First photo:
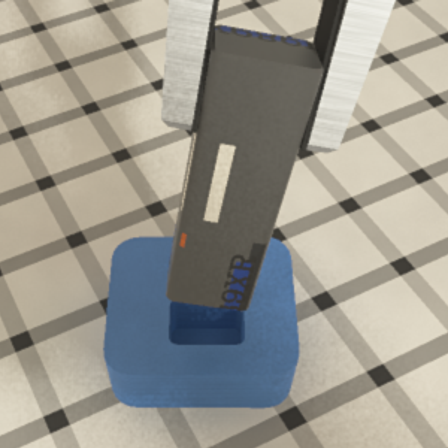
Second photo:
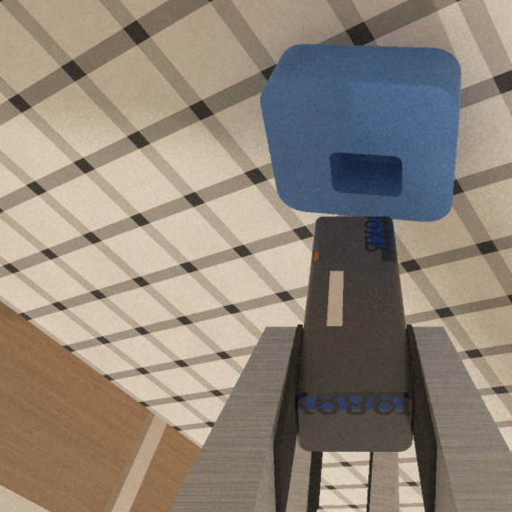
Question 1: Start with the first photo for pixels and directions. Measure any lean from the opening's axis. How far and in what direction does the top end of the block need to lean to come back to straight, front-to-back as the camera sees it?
14° toward the camera

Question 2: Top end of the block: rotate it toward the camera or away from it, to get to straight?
Toward

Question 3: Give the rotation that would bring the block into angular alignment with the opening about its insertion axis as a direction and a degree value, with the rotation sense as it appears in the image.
anticlockwise 2 deg

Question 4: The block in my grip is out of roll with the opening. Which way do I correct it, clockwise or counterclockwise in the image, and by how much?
Counterclockwise, by 2°.

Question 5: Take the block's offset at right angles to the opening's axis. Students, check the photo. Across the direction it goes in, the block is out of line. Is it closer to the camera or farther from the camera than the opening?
Closer

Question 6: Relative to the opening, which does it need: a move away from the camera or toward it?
away

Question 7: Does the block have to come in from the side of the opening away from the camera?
No

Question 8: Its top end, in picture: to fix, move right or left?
left

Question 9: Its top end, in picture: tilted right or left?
right

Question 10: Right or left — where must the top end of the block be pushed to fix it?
It must be pushed to the left.
